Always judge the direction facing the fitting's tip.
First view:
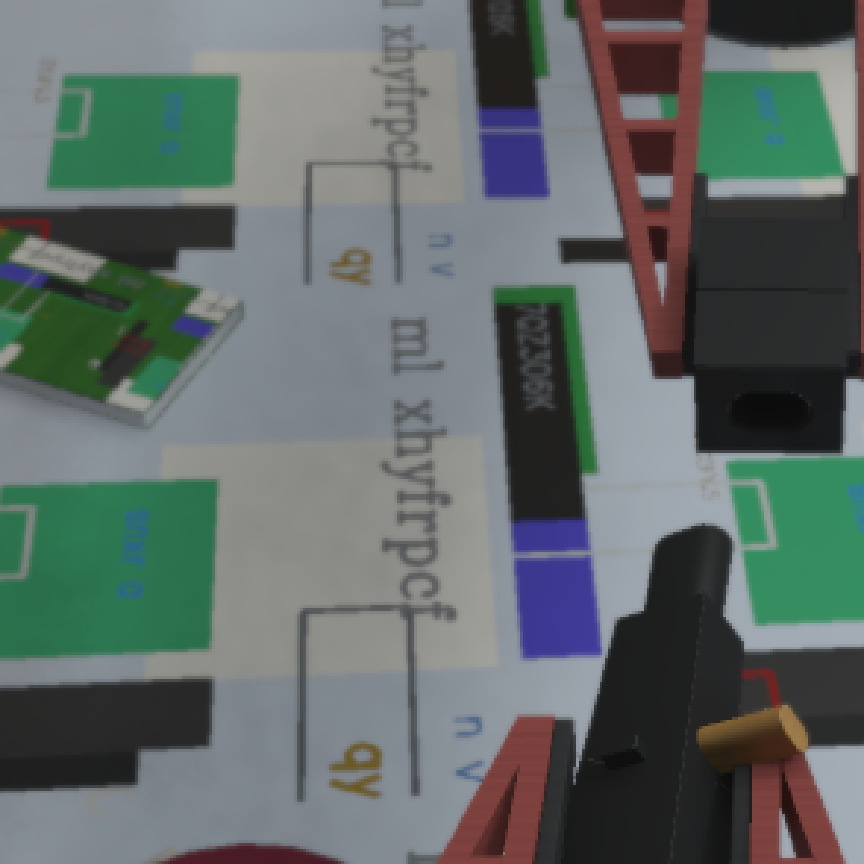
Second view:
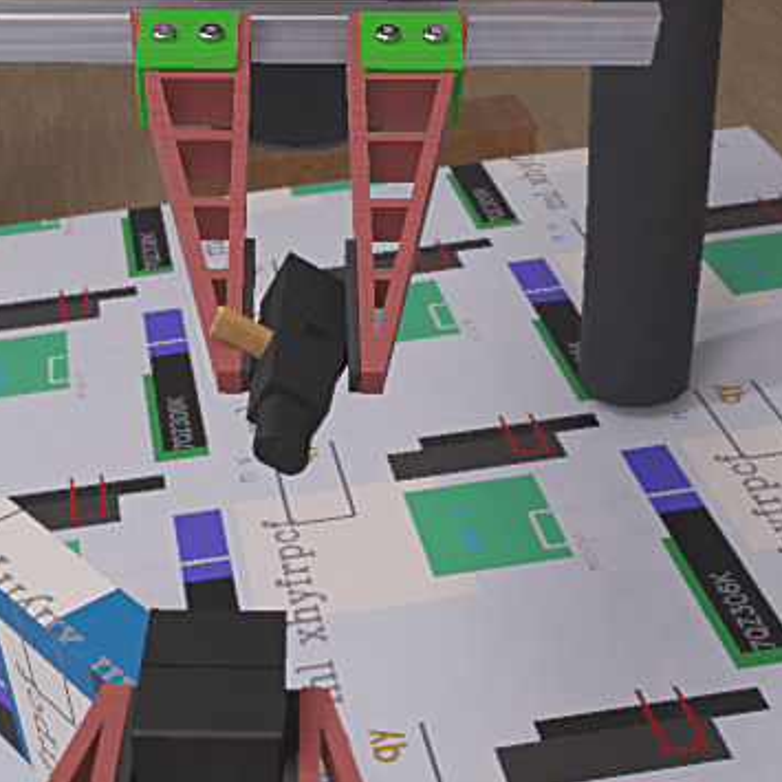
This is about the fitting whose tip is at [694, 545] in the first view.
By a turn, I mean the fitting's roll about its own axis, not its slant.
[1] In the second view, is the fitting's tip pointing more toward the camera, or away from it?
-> toward
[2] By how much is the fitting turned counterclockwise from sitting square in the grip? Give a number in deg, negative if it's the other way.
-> -28
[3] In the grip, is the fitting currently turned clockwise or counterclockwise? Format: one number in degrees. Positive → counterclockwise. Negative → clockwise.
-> -28
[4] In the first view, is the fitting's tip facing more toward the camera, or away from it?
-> away
